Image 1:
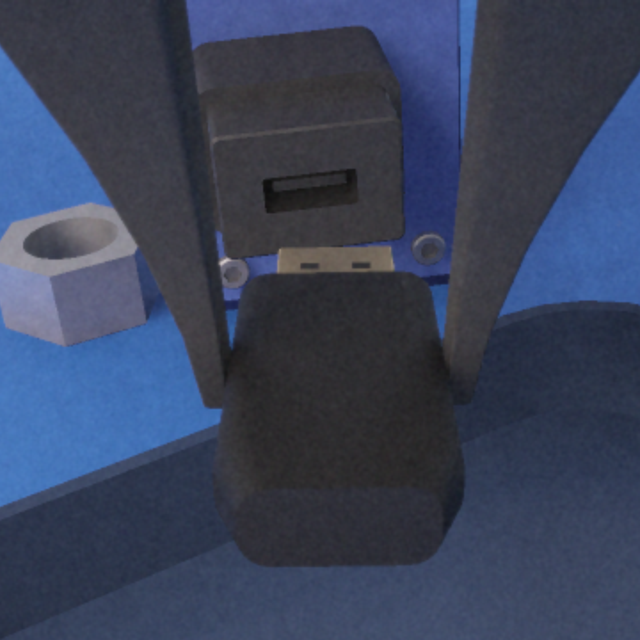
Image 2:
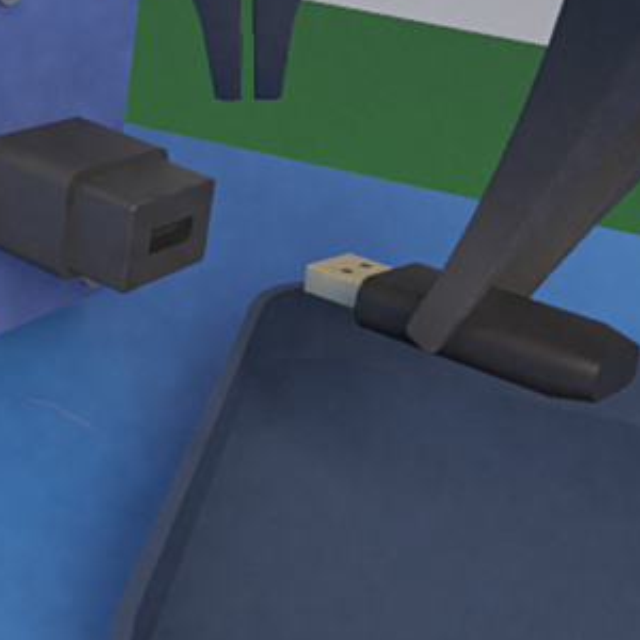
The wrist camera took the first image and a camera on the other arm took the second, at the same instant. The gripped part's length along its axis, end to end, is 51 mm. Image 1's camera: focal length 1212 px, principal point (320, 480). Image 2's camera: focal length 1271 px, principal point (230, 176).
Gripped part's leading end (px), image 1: (335, 266)
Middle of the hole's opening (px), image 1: (310, 191)
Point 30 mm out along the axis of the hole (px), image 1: (337, 297)
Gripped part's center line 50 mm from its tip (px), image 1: (339, 519)
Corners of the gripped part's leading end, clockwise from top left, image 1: (278, 247), (391, 245), (391, 285), (280, 287)
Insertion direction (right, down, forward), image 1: [-0.11, -0.58, 0.80]
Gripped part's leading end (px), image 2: (326, 271)
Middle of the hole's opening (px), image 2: (171, 235)
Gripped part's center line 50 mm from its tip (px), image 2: (609, 369)
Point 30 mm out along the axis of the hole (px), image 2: (311, 293)
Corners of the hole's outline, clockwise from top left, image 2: (151, 230), (193, 215), (189, 239), (148, 255)
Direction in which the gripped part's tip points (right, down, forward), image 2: [-0.75, -0.23, 0.62]
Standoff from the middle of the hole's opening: 32.2 mm
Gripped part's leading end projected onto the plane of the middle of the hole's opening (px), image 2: (173, 210)
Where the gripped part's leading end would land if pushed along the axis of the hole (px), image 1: (306, 155)
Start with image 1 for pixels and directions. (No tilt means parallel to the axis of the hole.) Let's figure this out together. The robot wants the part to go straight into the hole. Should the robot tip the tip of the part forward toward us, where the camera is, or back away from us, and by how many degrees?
Forward toward us, 6.4 degrees.
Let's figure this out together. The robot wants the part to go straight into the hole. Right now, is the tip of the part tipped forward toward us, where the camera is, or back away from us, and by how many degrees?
Back away from us, 6.4 degrees.
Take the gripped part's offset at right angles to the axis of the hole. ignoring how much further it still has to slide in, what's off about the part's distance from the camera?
it's too close
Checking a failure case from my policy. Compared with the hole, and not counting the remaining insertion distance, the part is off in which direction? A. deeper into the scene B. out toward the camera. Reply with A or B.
B
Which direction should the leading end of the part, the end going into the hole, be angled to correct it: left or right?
left
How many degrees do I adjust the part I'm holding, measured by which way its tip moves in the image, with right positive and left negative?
-5.0°
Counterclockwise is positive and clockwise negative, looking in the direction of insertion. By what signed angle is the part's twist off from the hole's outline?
-3.6°
